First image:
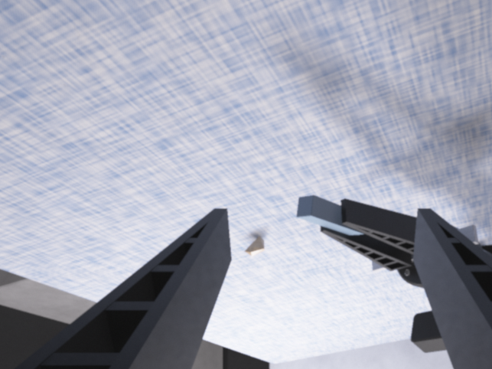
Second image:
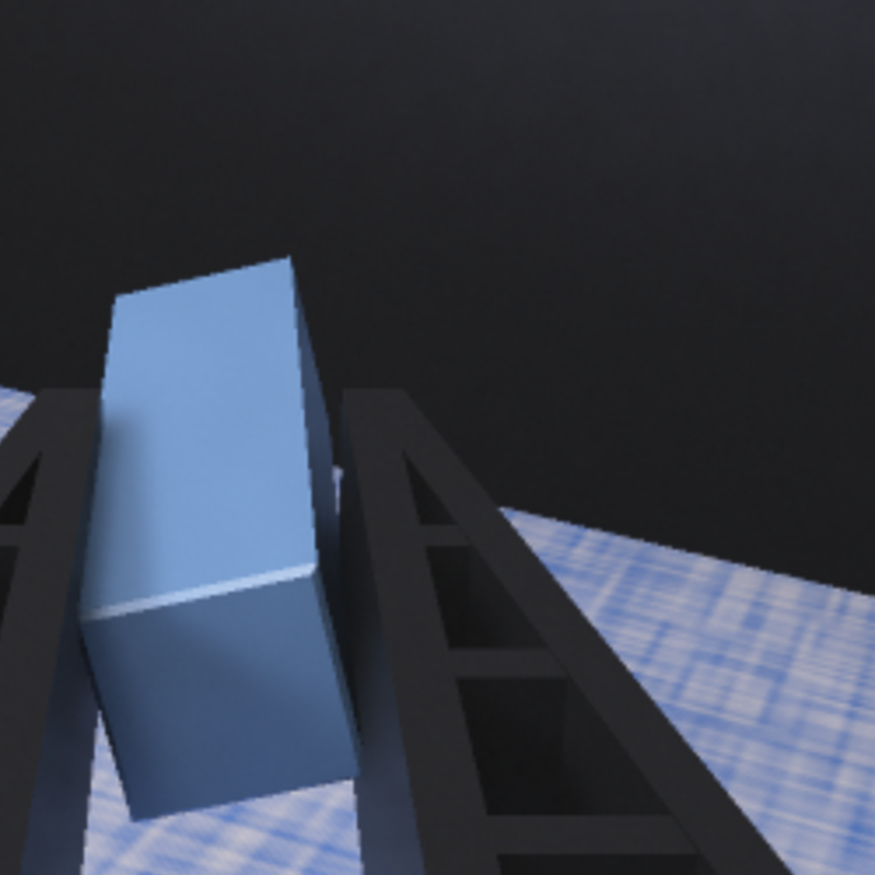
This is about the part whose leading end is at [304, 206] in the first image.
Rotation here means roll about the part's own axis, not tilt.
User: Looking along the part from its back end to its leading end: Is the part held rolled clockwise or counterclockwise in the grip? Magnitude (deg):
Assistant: counterclockwise, 13°
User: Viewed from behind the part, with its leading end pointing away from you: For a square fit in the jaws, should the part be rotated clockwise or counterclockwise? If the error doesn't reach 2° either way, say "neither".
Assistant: clockwise
